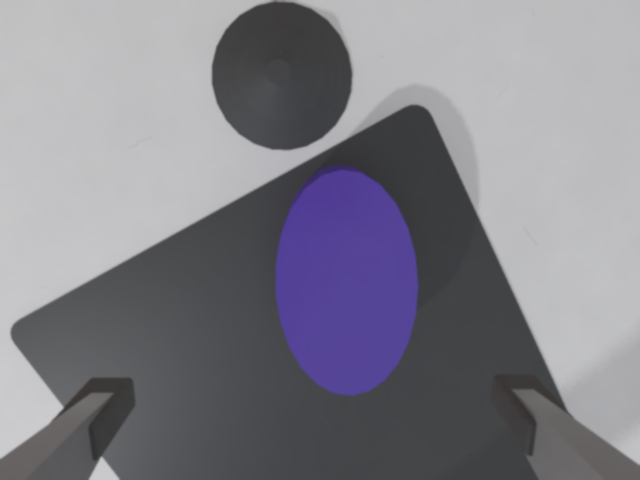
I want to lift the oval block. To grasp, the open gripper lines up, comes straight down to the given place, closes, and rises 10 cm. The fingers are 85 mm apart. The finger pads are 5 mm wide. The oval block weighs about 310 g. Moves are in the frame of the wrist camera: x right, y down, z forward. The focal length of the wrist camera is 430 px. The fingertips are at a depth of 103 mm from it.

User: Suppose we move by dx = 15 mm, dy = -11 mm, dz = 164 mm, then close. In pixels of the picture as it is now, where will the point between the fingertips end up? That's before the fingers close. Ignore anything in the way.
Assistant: [342, 280]

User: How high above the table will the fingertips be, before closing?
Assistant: 14 mm

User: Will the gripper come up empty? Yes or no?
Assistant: No

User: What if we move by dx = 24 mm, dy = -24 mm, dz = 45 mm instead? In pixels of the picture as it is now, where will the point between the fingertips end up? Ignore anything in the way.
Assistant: [385, 274]

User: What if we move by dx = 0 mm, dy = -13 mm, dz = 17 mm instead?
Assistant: [315, 323]
